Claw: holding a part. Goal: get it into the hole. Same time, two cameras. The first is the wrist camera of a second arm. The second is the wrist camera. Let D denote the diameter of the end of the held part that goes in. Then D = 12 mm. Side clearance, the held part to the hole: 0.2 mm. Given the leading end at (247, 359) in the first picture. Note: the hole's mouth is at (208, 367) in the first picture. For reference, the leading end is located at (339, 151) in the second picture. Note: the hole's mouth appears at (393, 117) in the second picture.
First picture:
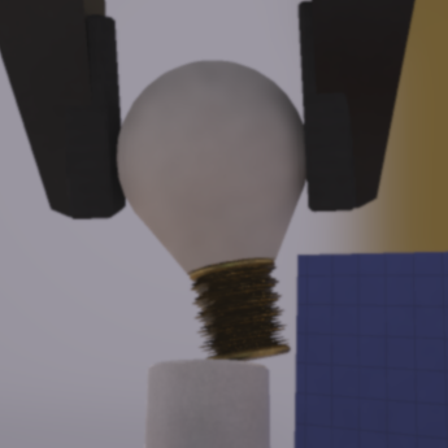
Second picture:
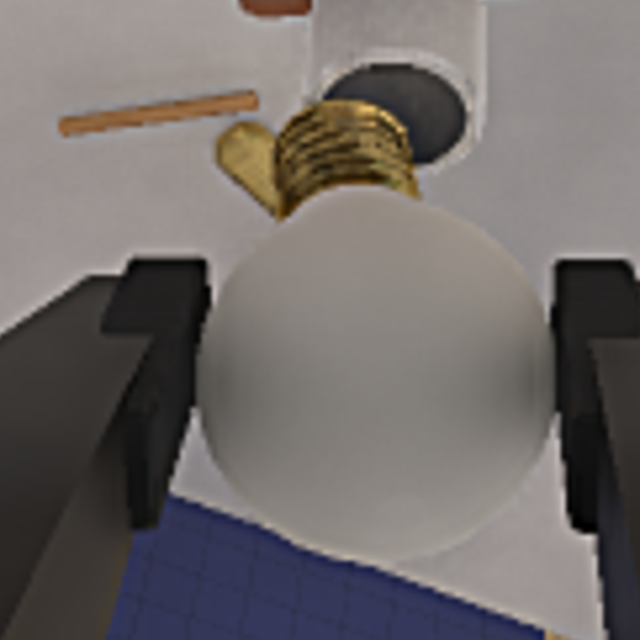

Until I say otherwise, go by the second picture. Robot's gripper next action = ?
Tilt the part's back end 8.5° to the left and 7.6° further from the camera, pivoting on its leading end. Move the part 4 mm to the right and 3 mm nearer to the camera. Then guide it straight in.
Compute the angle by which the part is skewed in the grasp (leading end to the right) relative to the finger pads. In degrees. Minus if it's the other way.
-9.0
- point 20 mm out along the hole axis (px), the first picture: (211, 213)
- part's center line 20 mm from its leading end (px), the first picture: (221, 208)
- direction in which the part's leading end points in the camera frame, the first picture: [0.16, 0.93, -0.32]
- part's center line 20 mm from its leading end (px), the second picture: (366, 310)
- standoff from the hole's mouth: 1 mm
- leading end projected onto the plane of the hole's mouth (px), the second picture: (340, 141)
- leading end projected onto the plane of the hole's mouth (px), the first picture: (247, 369)
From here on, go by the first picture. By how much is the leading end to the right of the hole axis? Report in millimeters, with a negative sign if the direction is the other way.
5
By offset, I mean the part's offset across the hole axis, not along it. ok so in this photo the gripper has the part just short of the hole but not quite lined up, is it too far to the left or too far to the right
too far to the right
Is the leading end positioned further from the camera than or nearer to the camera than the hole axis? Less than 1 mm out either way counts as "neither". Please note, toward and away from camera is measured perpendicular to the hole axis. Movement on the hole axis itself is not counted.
further
